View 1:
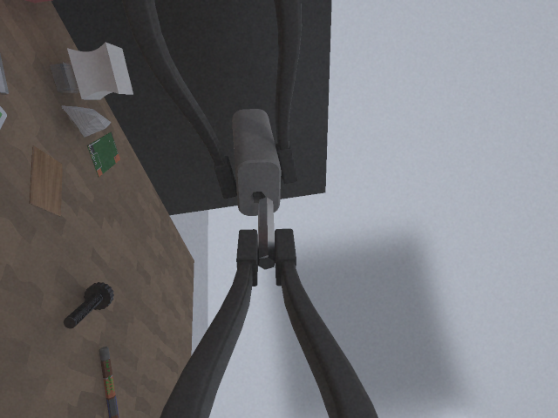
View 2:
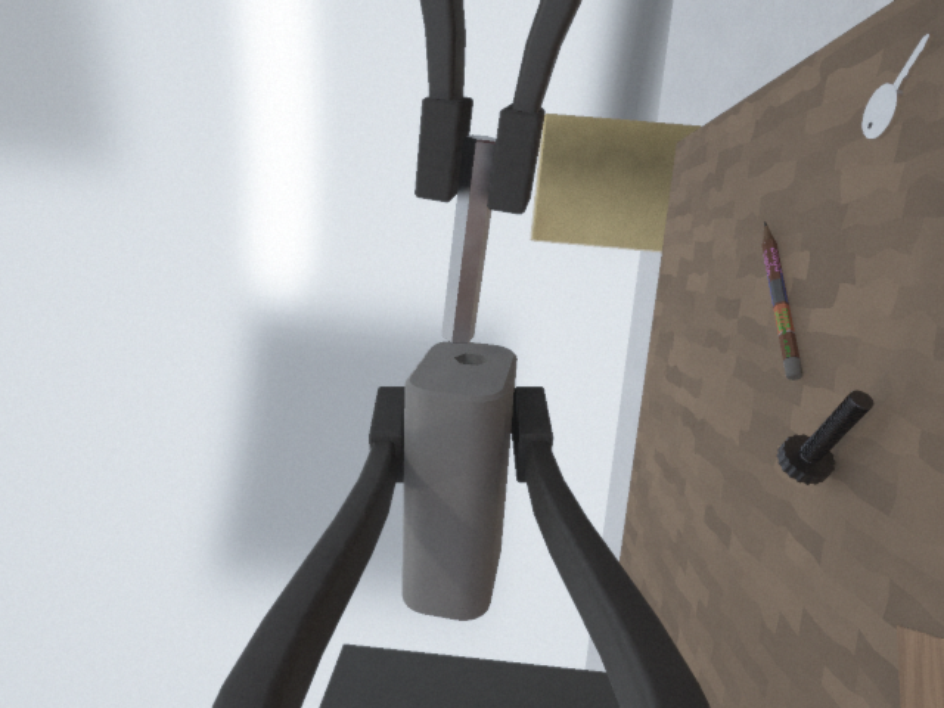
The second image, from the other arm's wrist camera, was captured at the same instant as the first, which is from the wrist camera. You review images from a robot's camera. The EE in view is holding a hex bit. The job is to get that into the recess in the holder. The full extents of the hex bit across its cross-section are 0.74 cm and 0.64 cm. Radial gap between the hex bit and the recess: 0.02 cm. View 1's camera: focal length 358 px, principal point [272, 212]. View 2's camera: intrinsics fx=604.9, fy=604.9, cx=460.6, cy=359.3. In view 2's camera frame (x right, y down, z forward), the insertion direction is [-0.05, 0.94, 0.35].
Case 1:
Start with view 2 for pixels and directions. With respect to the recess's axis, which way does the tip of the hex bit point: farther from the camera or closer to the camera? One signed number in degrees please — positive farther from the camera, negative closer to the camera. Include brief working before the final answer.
If it were straight, the hex bit would be seen about 71° from end-on
It's seen about 64° from end-on
Its back end leans 71 - 64 = 7° closer to the camera, so its tip points farther from the camera
So: 7

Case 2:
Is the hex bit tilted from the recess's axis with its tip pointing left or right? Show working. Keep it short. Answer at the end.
Tip at [457, 337]
30 mm back along its center line: [474, 202]
If it were straight, that would be at [464, 198]
The difference has a component of 11.0 px right
At about 4.97 px/mm, that's 11.0 / 4.97 = 2.2 mm
Its back end leans asin(2.2 / 30) = 4° that way, so its tip points left
So: Left

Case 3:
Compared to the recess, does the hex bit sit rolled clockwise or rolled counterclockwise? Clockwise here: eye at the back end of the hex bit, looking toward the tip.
Counterclockwise

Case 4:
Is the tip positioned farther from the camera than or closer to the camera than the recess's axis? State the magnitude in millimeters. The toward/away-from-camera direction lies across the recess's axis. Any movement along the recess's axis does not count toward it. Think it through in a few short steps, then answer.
View 2: tip at [457, 337], recess at [471, 359]
View 1: tip at [265, 203], recess at [257, 197]
Let g be the gap along the axis, d the offset away from view 2's camera, and s the offset to the right in view 2
s ≈ -3.3 mm
In view 2 it looks 4.6 mm out along the axis: 0.94 g + 0.35 d = 4.6
In view 1 it looks 3.3 mm out along the axis: 0.62 g + 0.78 d + 0.06 s = 3.3
Solving: g = 4.6 mm, d = 0.8 mm
So: 0.8 mm farther
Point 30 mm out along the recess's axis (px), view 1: [263, 241]
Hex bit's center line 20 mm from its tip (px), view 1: [265, 228]
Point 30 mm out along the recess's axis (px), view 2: [478, 222]
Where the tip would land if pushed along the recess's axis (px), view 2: [456, 357]
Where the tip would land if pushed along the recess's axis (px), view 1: [264, 197]
